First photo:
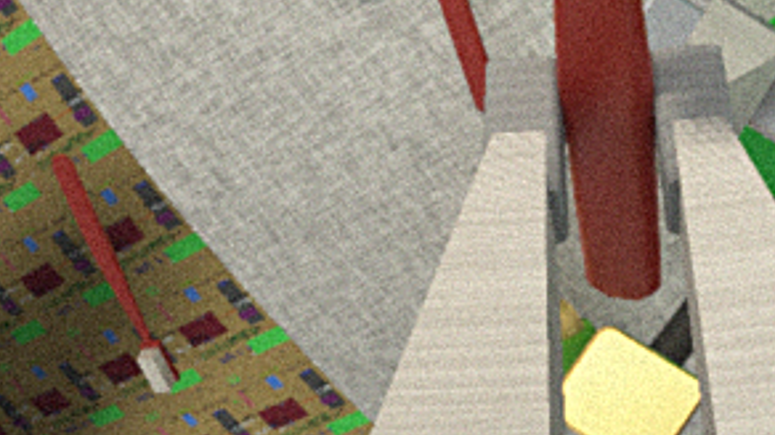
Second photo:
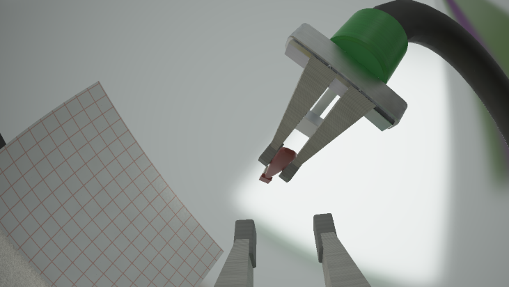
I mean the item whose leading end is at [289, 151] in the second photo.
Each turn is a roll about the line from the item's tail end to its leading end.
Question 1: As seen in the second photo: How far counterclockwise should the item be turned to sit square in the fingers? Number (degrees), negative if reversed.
-15
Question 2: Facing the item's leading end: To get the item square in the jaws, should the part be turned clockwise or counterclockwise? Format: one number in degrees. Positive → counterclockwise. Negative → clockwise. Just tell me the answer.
-15
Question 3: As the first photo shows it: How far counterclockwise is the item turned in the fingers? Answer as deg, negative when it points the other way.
-15
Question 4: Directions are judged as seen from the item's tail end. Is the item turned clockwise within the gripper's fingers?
yes
